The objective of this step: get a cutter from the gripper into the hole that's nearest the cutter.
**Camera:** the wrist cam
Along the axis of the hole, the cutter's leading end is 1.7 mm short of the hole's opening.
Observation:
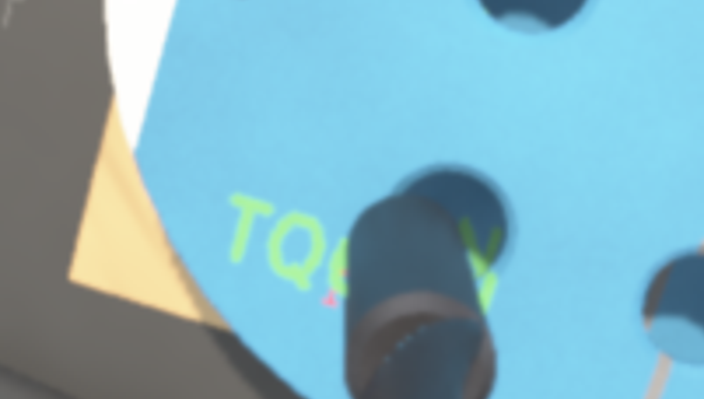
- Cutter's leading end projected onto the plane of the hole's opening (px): (405, 245)
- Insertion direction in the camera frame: [-0.01, -0.31, 0.95]

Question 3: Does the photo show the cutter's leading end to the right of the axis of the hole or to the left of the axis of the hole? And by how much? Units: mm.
4.6 mm left

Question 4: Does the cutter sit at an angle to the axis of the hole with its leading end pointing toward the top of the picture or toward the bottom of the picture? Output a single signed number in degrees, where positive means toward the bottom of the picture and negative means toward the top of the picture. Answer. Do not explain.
-0.3
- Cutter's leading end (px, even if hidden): (404, 249)

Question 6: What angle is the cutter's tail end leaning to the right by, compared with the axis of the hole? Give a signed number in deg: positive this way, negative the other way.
+6.9
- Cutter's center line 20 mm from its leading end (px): (411, 299)
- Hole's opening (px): (447, 231)

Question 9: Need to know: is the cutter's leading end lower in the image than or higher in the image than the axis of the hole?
Lower

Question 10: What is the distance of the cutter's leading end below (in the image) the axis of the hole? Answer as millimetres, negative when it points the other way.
+1.5
